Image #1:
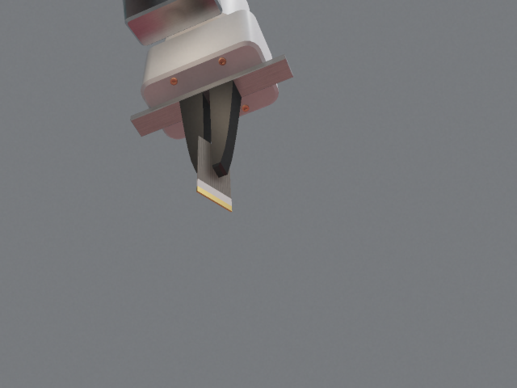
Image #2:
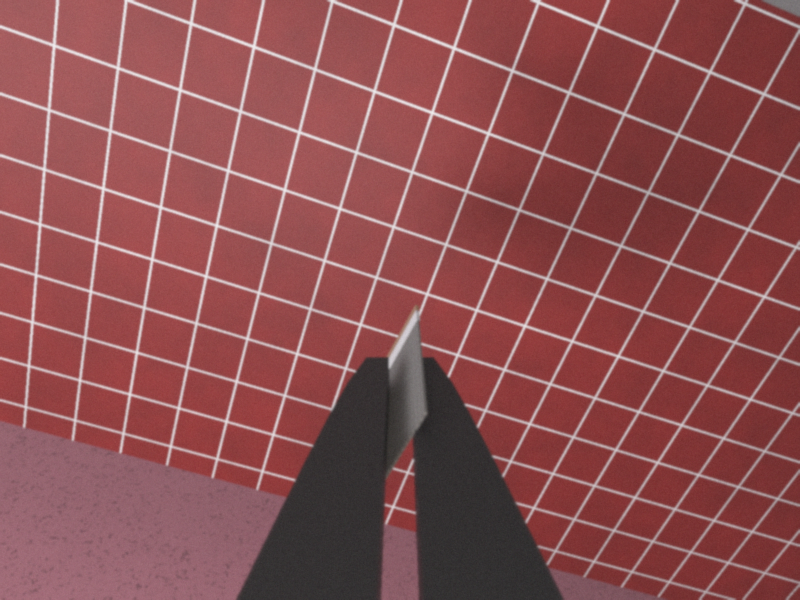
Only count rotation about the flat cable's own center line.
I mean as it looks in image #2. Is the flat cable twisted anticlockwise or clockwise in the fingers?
Clockwise
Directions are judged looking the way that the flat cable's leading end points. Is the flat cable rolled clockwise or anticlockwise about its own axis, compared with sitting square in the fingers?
Clockwise
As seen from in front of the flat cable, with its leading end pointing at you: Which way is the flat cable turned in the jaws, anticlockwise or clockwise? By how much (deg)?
27.0° anticlockwise
